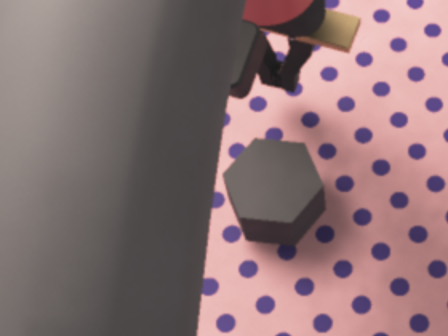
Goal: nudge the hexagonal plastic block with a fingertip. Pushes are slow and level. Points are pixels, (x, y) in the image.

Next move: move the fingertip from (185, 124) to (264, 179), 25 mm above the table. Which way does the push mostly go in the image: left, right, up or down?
right

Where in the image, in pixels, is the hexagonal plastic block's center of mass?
(275, 192)

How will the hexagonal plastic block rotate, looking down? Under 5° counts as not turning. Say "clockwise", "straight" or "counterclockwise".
straight
